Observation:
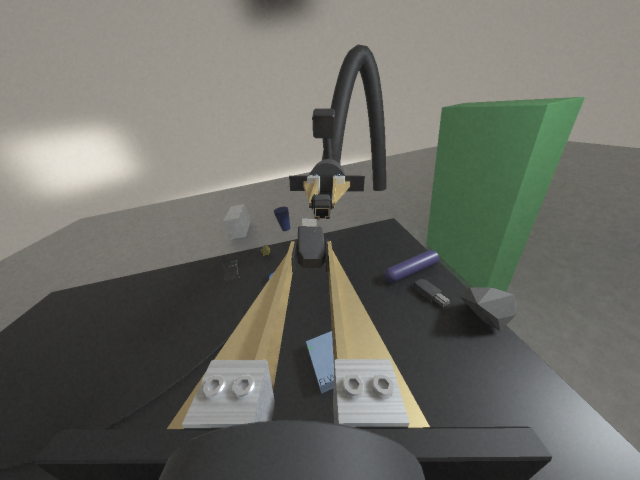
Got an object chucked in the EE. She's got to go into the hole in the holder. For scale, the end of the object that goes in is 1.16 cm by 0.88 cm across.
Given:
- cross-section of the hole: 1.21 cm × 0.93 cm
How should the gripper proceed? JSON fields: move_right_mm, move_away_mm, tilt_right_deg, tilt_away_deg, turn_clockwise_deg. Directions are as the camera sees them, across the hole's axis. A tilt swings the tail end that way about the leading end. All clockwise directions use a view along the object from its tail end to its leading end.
{"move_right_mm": 11.3, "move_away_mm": 1.1, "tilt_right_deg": -5, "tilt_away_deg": -12, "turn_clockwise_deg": -5}
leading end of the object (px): (308, 222)
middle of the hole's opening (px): (322, 212)
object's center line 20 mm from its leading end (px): (310, 236)
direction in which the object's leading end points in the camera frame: [-0.08, -0.61, 0.79]
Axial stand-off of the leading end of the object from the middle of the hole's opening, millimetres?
Can't tell exactly from this far: roughly 12 to 34 mm. A closer look would settle it.
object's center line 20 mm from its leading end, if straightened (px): (307, 231)
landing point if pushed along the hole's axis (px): (310, 210)
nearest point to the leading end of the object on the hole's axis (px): (322, 223)
